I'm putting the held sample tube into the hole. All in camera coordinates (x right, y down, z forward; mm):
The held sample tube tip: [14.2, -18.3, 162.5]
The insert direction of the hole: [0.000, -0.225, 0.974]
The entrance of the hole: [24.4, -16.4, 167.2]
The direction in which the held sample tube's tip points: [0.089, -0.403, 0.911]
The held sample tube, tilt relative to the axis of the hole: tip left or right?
right

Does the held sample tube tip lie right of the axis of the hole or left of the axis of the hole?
left

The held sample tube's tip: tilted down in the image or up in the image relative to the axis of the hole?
up

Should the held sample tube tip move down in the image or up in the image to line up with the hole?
down
